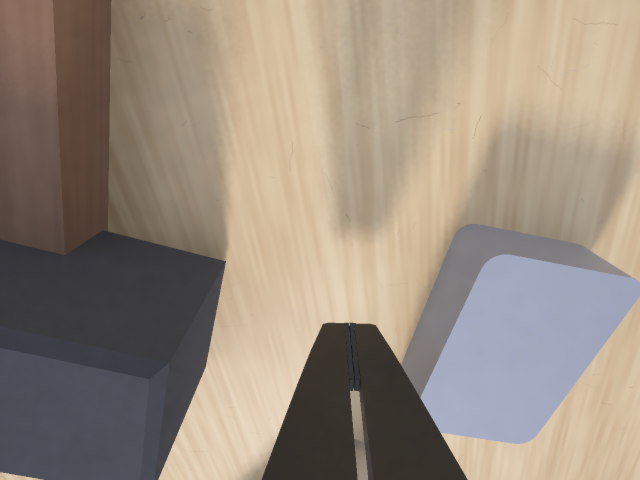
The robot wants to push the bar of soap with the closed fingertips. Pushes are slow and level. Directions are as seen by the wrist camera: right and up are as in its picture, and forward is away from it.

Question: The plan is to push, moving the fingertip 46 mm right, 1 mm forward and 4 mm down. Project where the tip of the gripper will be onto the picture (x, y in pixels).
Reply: [481, 337]

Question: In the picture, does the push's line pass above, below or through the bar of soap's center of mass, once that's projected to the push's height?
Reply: Above it

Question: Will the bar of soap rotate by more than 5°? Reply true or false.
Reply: true
